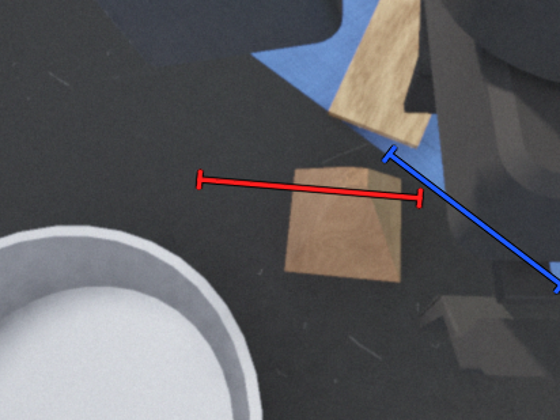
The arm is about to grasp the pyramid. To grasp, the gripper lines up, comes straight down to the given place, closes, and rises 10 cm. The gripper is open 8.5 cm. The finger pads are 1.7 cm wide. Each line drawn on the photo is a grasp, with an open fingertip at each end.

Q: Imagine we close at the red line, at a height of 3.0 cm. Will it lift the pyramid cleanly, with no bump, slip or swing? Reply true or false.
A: true
